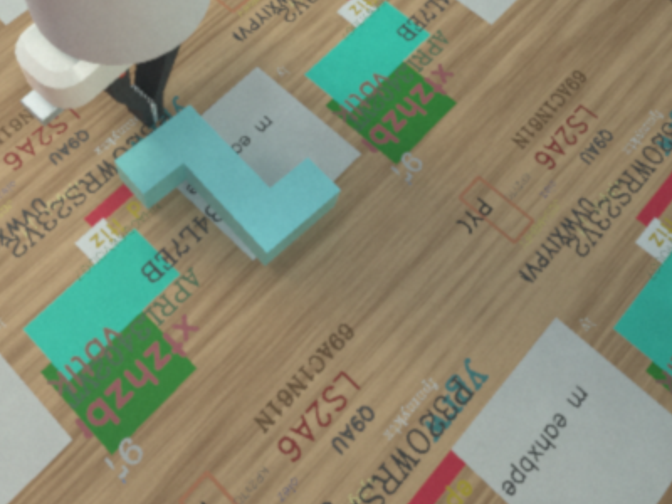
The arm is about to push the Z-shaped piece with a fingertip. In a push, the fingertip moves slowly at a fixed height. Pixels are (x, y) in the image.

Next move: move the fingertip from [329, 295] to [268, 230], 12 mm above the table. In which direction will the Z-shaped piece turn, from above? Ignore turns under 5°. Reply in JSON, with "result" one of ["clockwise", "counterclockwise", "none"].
{"result": "none"}
